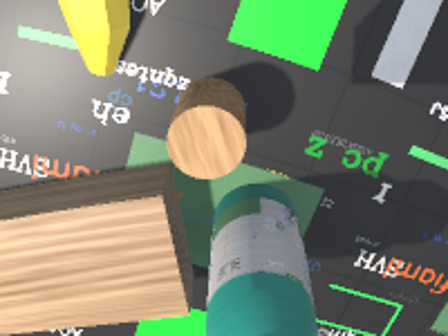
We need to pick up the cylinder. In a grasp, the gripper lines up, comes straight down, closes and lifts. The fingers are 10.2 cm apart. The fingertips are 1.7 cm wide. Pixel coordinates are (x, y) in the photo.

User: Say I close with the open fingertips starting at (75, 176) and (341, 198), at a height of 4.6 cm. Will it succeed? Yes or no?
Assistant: No
